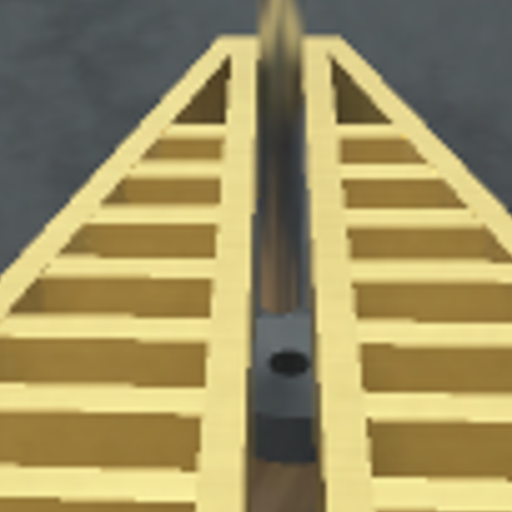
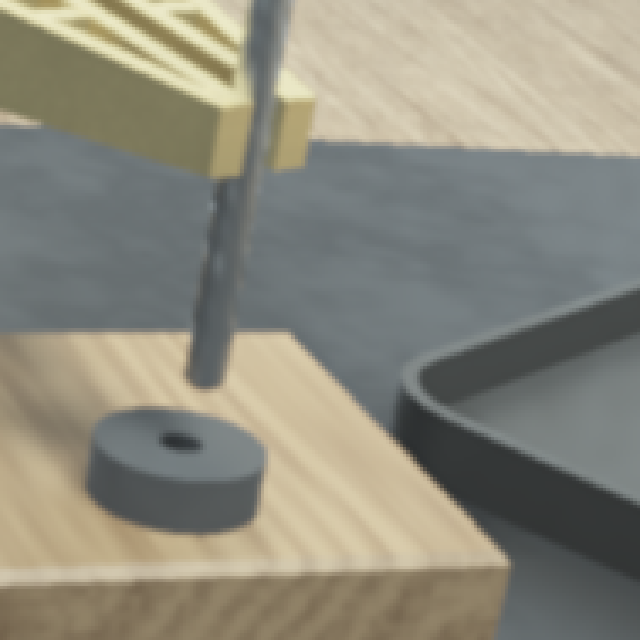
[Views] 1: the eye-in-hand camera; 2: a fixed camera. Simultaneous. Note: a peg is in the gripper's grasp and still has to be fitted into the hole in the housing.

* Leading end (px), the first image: (279, 307)
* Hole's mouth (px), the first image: (289, 363)
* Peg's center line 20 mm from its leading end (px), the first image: (280, 145)
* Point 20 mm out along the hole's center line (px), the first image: (288, 208)
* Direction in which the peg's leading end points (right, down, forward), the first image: [0.04, 0.93, 0.36]
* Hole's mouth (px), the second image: (180, 442)
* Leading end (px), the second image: (203, 384)
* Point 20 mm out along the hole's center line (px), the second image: (209, 262)
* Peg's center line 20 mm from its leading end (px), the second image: (235, 202)
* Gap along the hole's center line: 7 mm
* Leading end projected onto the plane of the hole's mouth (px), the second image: (193, 444)
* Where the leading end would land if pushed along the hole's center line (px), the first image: (280, 358)
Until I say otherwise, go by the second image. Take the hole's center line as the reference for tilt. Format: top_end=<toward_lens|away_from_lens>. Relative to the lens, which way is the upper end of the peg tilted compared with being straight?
top_end=toward_lens
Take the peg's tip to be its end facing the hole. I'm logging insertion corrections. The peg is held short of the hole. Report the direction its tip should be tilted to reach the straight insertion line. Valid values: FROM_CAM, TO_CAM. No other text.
TO_CAM
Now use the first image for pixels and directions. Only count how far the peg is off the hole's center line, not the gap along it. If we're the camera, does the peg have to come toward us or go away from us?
toward us
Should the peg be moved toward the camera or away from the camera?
toward the camera
